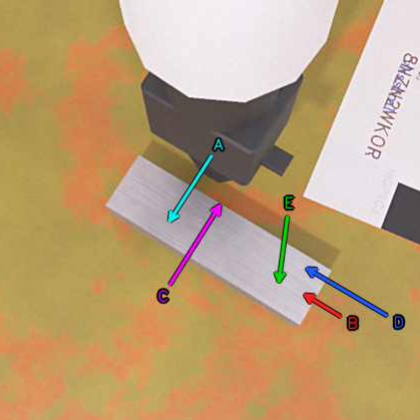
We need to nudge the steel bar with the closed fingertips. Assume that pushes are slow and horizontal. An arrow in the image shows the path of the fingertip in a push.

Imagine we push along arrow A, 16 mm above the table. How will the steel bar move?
It slides, and turns counterclockwise by about 20° (seen from above).
